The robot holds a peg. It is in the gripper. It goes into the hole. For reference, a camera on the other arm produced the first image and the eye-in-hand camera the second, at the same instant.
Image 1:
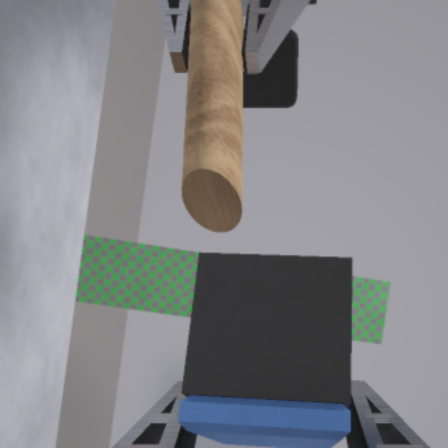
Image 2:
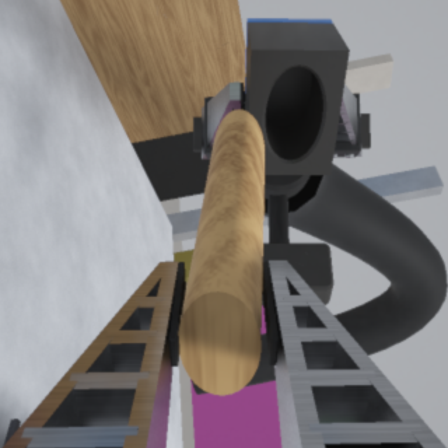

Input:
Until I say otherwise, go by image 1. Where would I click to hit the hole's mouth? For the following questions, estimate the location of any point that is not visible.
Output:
[279, 296]
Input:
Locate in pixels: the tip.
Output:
[212, 204]
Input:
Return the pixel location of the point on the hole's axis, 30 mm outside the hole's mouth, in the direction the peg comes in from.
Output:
[286, 195]
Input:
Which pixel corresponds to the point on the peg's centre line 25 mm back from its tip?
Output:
[215, 130]
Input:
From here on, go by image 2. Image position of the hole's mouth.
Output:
[294, 117]
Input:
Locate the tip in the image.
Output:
[238, 156]
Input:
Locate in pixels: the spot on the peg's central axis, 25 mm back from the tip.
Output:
[233, 205]
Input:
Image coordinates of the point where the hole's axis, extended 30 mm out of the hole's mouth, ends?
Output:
[306, 162]
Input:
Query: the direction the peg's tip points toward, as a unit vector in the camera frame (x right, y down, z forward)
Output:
[0.05, -0.61, 0.79]
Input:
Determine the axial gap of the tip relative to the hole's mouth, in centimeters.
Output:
2.65
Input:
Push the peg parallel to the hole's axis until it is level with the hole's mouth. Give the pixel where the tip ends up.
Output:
[236, 117]
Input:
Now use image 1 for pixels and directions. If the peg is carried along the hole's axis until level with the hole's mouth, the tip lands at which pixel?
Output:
[202, 293]
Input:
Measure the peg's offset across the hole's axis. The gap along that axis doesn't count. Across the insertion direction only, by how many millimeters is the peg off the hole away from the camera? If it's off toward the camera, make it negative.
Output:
+3.1 mm
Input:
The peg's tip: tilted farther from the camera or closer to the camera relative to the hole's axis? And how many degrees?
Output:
0.4° closer
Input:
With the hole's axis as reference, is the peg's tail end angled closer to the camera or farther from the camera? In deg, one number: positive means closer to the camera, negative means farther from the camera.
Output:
-0.4
